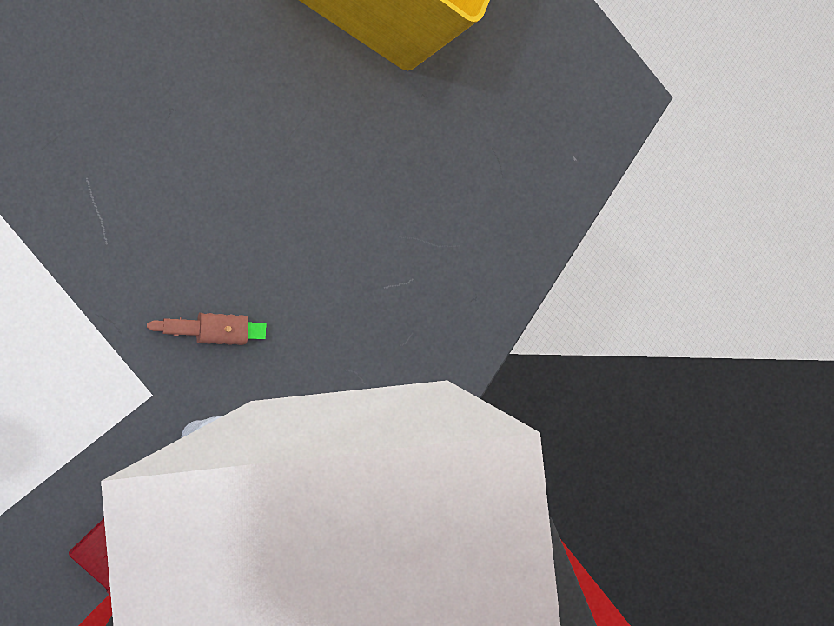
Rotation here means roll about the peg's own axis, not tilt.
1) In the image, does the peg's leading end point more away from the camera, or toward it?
Away
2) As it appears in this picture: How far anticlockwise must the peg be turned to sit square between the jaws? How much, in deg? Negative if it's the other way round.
-5
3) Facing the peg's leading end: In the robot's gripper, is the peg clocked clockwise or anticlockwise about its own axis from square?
Clockwise
